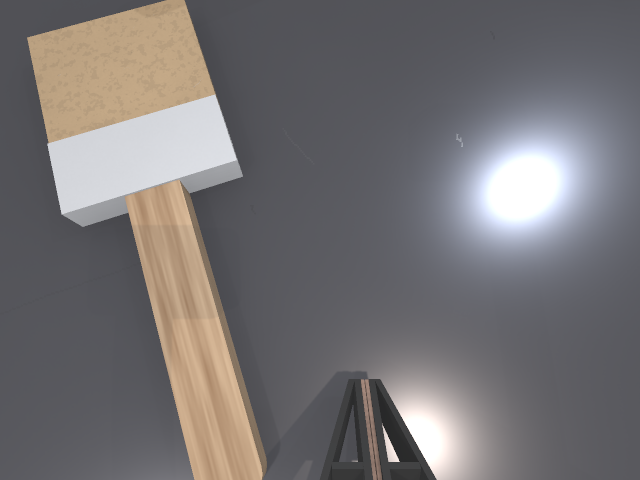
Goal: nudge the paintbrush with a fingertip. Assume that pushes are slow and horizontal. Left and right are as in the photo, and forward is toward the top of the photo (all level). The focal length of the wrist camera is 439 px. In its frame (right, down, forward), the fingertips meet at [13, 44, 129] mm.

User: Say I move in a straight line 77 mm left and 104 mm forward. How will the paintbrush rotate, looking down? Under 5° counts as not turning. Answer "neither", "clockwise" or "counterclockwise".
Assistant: counterclockwise

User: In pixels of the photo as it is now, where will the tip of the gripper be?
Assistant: [140, 82]

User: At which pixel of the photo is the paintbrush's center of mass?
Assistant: [153, 177]

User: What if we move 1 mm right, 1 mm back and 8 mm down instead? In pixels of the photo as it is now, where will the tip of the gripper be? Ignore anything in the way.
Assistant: [364, 393]

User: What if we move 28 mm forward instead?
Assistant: [361, 295]

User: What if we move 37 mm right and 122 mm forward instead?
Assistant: [455, 42]
